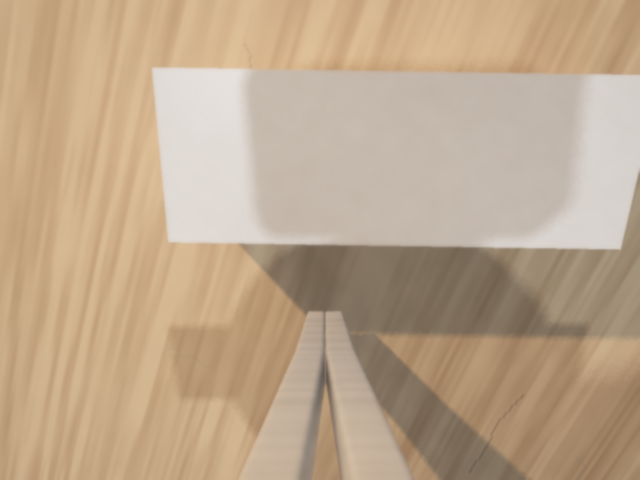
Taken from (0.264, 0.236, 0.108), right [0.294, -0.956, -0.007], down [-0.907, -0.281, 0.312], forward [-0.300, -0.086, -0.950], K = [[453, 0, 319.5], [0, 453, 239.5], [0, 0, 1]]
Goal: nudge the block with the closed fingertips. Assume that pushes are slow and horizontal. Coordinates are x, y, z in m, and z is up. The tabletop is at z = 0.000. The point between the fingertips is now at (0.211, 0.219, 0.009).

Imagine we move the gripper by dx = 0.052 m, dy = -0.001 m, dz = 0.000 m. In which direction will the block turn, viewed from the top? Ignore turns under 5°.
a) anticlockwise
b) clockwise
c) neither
c

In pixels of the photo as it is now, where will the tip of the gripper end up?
(403, 120)

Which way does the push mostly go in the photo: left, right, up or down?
up

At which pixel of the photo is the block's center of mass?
(389, 153)
